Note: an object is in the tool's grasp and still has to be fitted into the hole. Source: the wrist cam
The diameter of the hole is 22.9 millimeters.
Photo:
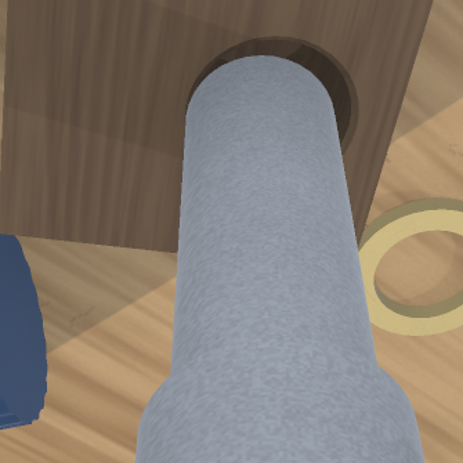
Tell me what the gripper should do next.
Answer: Tilt the object's tail end 2° to the right and 2° further from the camera, pivoting on its tip. Move the object 2 mm to the right and 1 mm further from the camera. Then push it straight in.

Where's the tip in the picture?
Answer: (260, 125)

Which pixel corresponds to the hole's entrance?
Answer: (271, 117)

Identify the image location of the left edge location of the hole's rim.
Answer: (192, 130)

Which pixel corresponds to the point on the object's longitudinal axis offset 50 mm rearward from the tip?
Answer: (272, 354)

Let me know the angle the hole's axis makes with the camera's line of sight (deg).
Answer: 30°

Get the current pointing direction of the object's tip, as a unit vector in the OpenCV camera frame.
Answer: [0.00, -0.62, 0.79]

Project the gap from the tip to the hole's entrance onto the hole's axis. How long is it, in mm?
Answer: 3 mm

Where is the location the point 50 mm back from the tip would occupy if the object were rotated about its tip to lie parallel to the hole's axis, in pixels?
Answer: (292, 366)

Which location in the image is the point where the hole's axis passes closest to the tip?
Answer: (273, 129)

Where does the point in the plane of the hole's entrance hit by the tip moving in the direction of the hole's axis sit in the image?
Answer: (258, 113)
